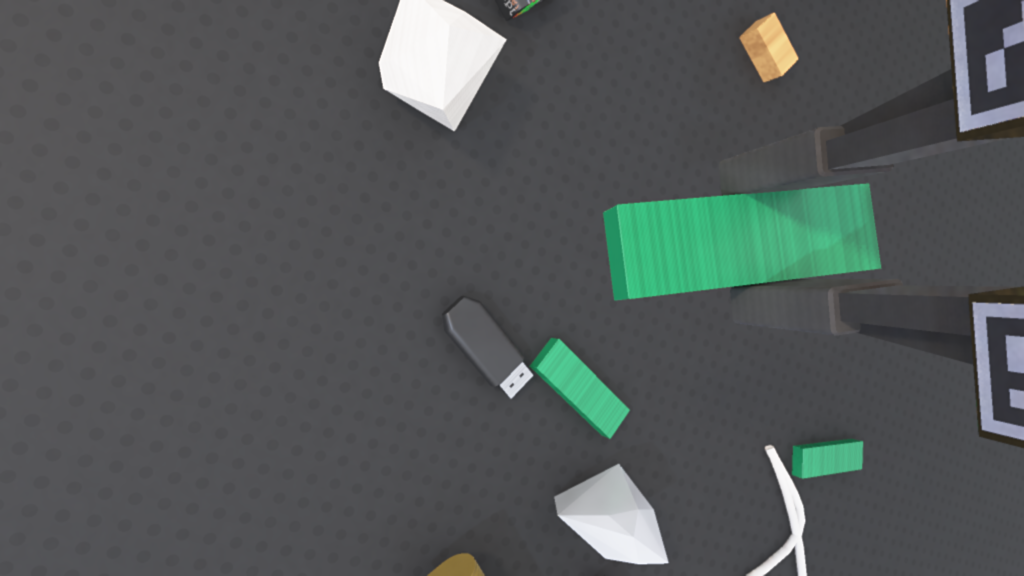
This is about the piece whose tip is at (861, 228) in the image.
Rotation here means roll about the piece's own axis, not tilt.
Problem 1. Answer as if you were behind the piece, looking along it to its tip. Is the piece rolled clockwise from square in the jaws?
no

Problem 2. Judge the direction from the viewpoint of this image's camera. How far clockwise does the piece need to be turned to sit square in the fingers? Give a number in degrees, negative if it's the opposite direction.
4.5

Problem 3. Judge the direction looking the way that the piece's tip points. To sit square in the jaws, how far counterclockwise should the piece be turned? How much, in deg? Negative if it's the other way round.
-4.5

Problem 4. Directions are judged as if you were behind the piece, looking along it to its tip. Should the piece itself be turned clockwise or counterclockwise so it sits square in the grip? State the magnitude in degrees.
clockwise, 4.5 deg
